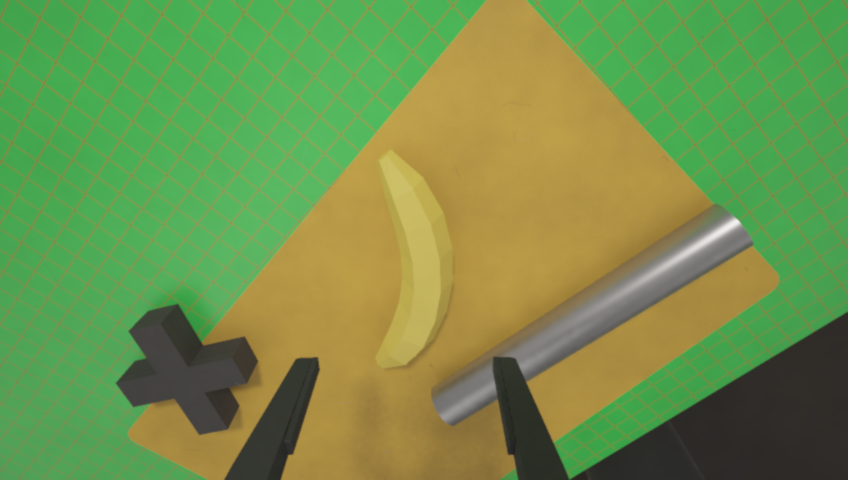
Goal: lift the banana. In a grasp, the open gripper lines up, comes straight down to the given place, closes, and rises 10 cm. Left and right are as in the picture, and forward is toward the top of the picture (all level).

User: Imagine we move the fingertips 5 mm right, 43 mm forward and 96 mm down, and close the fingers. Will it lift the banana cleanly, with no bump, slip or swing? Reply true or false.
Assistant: false
